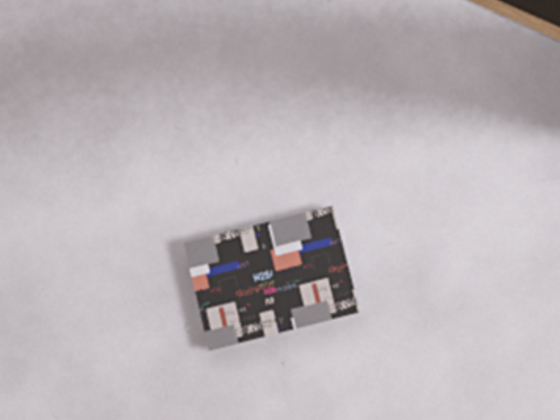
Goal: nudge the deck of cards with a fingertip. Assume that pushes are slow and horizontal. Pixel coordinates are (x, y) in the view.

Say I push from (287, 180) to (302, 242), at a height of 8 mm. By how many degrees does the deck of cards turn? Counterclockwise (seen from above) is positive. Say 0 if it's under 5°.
-14
